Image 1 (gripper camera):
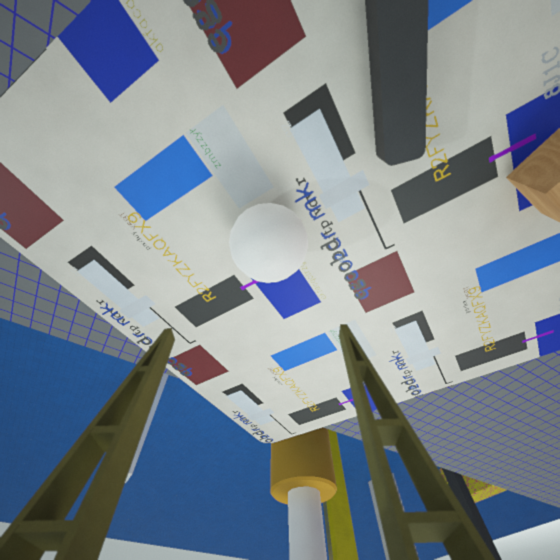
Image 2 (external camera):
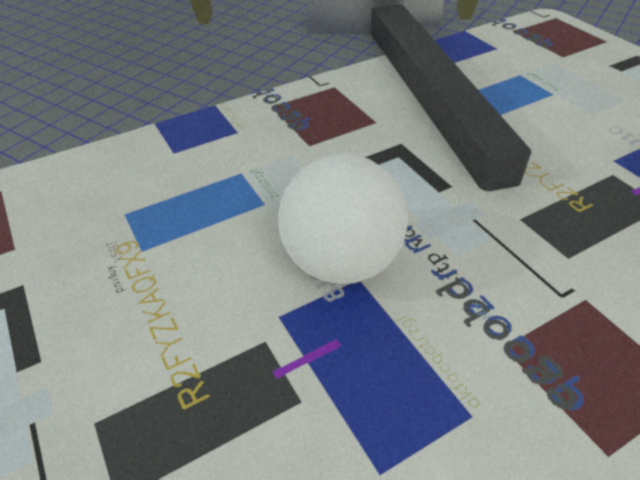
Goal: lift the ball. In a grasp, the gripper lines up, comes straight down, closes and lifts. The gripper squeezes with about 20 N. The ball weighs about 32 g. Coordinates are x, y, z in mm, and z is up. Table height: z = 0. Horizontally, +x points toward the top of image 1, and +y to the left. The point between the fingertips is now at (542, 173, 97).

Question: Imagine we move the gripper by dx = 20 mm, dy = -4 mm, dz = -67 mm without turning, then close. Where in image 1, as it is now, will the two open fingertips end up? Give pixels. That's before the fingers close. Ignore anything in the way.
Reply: (209, 219) and (328, 216)

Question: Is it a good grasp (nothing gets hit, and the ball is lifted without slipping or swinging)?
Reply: No

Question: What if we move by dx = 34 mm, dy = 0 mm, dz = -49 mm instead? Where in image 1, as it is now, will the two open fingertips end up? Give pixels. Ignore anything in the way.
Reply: (188, 205) and (328, 202)

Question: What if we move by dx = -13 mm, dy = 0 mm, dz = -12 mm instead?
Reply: (187, 335) and (331, 332)

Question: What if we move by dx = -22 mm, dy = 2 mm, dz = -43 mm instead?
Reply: (200, 306) and (317, 303)

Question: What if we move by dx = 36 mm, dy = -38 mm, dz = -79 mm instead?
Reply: (271, 182) and (389, 179)
